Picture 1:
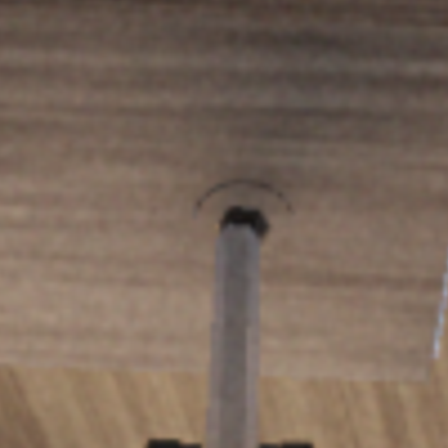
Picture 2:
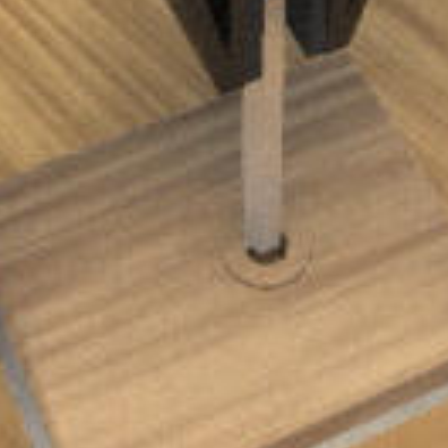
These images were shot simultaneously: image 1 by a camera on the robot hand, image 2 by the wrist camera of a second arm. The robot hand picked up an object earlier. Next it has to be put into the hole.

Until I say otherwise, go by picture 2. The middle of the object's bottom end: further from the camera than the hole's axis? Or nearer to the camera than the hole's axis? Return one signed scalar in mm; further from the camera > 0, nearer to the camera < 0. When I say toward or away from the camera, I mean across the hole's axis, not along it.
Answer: 0
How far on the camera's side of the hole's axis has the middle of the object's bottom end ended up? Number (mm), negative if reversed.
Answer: 0
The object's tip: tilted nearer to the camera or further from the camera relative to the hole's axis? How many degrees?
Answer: further, 1 degree
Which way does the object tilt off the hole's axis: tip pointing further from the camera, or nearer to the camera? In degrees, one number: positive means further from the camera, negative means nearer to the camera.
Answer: +1
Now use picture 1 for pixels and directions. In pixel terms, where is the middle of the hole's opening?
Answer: x=243, y=228
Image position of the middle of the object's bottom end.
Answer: x=238, y=240
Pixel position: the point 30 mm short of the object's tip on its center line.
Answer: x=232, y=401
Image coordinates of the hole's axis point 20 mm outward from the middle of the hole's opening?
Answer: x=242, y=328
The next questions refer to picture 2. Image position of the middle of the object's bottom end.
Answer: x=262, y=237
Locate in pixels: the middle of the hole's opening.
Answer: x=266, y=244
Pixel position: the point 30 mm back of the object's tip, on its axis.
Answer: x=262, y=110
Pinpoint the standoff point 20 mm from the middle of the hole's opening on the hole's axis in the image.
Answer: x=268, y=163
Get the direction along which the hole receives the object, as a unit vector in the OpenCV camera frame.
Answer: [-0.03, 0.63, 0.77]
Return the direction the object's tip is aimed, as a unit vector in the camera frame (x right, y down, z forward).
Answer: [-0.02, 0.63, 0.78]
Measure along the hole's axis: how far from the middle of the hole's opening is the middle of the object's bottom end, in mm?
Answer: 2 mm
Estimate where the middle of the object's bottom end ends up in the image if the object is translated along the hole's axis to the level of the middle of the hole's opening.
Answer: x=262, y=246
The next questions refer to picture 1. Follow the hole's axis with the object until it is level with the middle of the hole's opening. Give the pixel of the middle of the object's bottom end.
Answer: x=238, y=228
